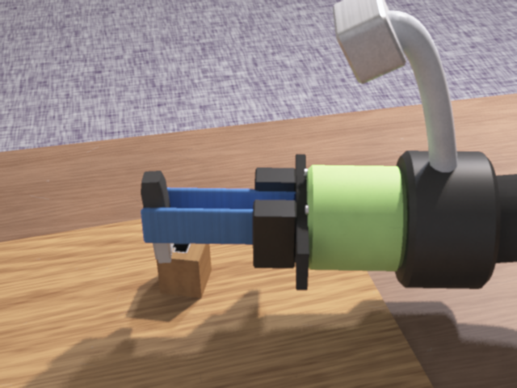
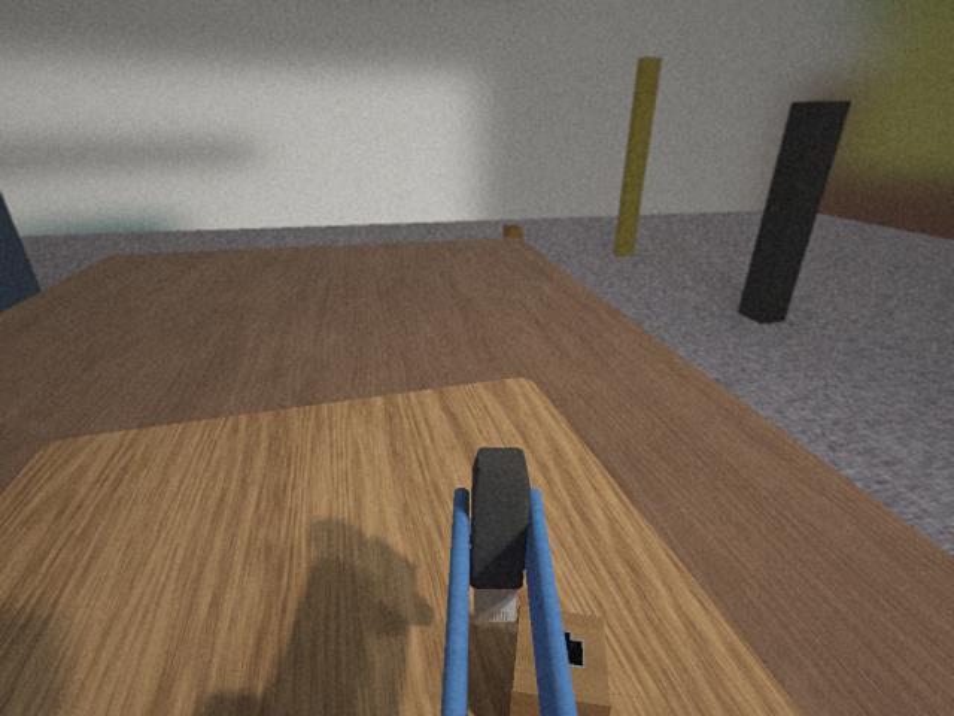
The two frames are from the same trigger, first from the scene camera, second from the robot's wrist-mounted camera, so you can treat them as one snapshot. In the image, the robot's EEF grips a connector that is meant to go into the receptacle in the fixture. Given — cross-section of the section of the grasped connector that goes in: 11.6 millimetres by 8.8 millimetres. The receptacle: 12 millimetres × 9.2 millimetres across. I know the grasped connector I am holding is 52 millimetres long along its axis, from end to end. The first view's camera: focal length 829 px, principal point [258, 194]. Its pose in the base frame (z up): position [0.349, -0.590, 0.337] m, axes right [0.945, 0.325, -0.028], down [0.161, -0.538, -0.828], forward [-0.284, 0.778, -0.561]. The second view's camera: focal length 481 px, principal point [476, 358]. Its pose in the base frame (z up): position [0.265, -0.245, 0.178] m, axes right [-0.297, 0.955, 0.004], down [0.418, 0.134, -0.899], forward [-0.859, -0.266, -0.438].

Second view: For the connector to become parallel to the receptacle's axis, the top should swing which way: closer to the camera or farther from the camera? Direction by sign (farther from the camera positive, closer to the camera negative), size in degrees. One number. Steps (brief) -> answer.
If it were straight, the connector would be seen about 36° from end-on
It's seen about 40° from end-on
Its top leans 40 - 36 = 4° farther from the camera, so its bottom points closer to the camera
Answer: -4
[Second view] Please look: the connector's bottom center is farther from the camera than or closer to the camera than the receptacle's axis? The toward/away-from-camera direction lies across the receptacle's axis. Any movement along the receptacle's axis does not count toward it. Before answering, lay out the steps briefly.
The second view: bottom at [493, 611], receptacle at [560, 650]
The first view: bottom at [165, 256], receptacle at [182, 245]
Let g be the gap along the axis, d the offset away from the second view's camera, and s the offset to the right in the second view
s ≈ -19.7 mm
In the second view it looks 5.1 mm out along the axis: 0.56 g + 0.83 d + 0.09 s = 5.1
In the first view it looks -5.1 mm out along the axis: 0.8 g + 0.2 d + 0.57 s = -5.1
Solving: g = 6.7 mm, d = 3.7 mm
Answer: Farther
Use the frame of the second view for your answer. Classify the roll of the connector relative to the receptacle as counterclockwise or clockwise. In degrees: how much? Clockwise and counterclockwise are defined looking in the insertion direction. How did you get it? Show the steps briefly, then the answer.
Across its bottom, its midline runs from [473, 611] to [513, 611]
Matched to the receptacle, that would run from [473, 608] to [513, 614]
So it's rolled about 9° counterclockwise
Answer: 9 degrees counterclockwise
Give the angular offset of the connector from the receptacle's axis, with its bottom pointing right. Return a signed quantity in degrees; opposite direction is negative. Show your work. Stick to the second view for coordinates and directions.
Bottom at [493, 611]
50 mm back along its center line: [501, 466]
If it were straight, that would be at [497, 473]
The difference has a component of 2.3 px right
At about 4.09 px/mm, that's 2.3 / 4.09 = 0.6 mm
Its top leans asin(0.6 / 50) = 1° that way, so its bottom points left
Answer: -1
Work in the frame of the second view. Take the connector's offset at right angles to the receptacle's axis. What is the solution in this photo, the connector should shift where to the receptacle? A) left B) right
B
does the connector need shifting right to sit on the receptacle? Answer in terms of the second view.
yes
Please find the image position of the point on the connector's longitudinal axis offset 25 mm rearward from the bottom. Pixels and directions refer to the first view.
[159, 219]
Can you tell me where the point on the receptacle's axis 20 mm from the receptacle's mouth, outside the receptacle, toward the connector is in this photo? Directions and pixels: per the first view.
[180, 217]
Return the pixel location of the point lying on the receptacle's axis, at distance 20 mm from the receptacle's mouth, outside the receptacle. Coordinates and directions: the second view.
[566, 602]
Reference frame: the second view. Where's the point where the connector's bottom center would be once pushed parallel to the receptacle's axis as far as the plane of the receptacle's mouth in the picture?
[493, 627]
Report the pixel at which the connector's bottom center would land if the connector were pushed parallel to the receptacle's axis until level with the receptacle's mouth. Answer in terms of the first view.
[167, 266]
